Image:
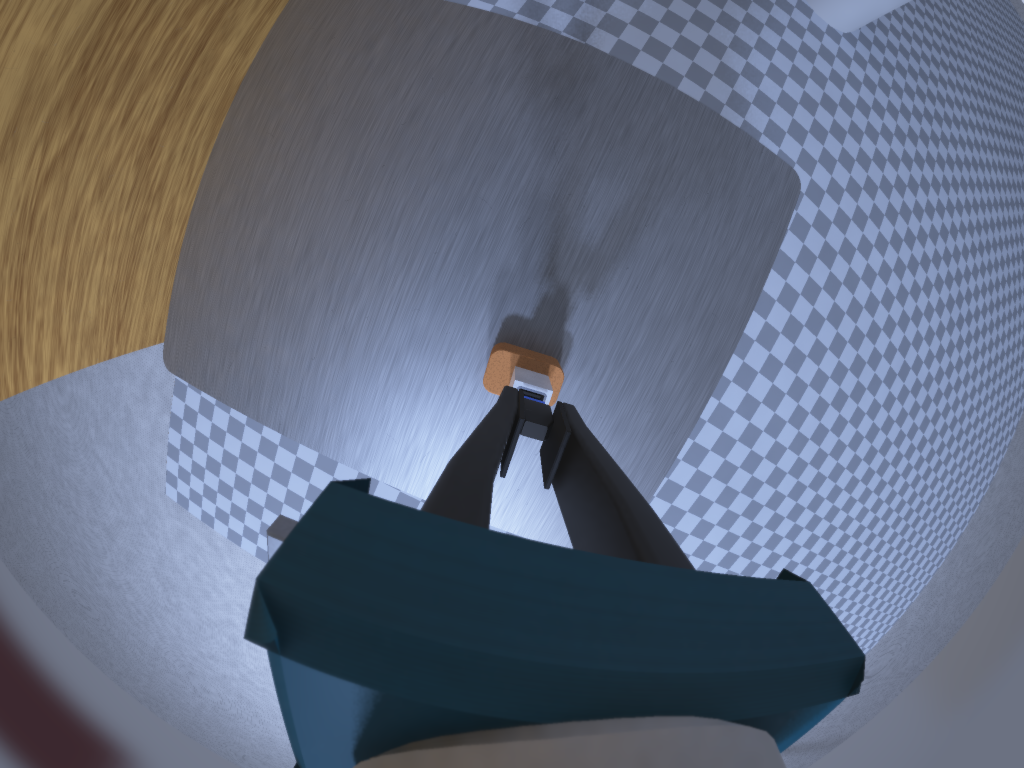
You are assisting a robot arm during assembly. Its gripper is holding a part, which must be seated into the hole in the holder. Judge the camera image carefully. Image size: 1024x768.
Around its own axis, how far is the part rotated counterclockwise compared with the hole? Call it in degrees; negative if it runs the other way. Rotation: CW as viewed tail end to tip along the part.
0
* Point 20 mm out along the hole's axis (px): (532, 410)
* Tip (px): (531, 402)
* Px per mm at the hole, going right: 2.1
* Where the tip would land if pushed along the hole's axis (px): (530, 397)
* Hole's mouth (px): (530, 396)
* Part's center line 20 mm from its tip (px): (532, 417)
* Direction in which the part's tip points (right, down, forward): [0.01, -0.29, 0.96]
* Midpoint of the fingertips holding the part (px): (531, 421)
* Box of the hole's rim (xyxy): [516, 388, 544, 405]
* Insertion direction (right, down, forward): [0.01, -0.29, 0.96]

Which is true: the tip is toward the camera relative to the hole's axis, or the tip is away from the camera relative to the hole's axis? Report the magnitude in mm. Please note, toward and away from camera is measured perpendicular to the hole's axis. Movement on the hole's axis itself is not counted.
Away, 0.2 mm
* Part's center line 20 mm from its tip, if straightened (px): (532, 417)
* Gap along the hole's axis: 8.5 mm
